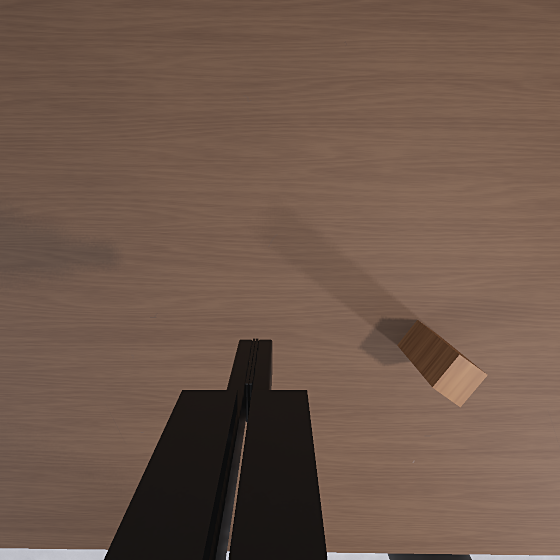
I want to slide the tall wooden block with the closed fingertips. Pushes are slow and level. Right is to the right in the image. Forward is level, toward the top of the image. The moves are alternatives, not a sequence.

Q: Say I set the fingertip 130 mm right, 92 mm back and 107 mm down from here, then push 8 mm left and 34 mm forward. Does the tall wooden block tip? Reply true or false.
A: true

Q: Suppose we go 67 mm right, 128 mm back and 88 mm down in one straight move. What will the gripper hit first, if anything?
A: Nothing

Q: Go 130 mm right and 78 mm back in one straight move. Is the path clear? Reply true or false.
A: true
